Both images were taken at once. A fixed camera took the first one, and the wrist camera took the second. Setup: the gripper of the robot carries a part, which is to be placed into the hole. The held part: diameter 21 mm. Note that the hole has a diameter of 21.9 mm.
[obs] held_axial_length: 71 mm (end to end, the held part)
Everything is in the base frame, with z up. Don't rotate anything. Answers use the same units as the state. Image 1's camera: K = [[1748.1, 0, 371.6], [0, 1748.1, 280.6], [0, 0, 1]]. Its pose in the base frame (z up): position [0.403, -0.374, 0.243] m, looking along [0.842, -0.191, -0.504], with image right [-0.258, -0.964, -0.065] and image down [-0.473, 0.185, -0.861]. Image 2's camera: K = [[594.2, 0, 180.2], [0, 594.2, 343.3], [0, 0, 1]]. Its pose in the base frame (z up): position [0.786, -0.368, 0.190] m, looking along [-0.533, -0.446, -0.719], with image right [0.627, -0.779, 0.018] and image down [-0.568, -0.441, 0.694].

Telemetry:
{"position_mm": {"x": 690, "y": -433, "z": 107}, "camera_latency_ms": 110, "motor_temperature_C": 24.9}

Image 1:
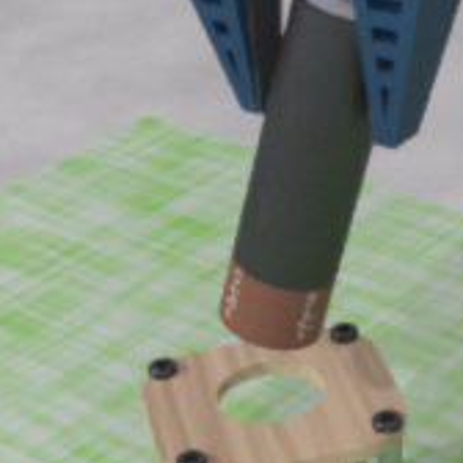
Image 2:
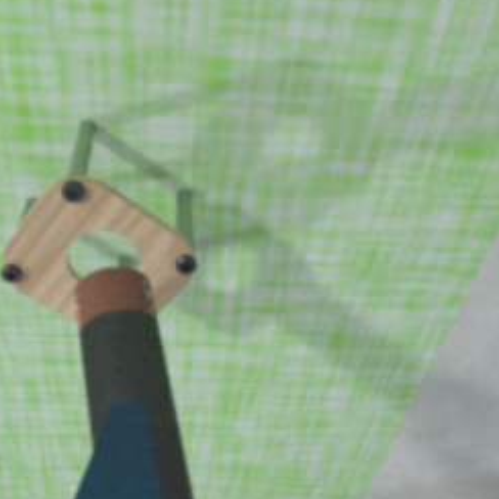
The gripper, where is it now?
{"x": 690, "y": -433, "z": 107}
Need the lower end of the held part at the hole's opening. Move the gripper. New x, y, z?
{"x": 687, "y": -431, "z": 93}
